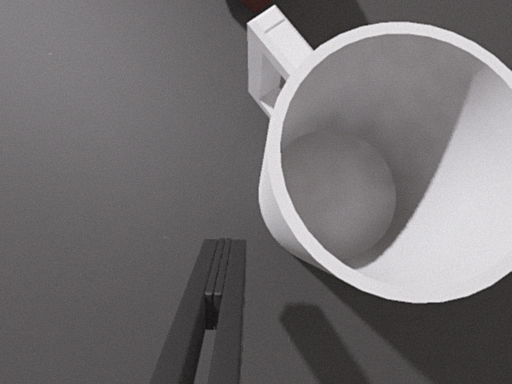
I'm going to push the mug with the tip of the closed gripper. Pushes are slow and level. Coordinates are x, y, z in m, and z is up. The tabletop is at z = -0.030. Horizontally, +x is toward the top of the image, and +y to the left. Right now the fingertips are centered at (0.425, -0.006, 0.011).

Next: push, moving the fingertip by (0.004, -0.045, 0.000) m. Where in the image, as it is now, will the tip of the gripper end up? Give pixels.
(339, 242)

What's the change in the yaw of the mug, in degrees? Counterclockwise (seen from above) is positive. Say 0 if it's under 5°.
28

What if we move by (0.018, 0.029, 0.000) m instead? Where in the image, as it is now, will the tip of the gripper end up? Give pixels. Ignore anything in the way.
(154, 205)

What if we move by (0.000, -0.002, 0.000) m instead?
(229, 251)

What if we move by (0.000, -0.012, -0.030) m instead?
(254, 248)

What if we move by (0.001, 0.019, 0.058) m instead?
(99, 264)

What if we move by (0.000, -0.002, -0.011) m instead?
(232, 250)

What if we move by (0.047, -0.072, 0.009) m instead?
(407, 132)

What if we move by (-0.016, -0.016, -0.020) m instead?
(264, 283)
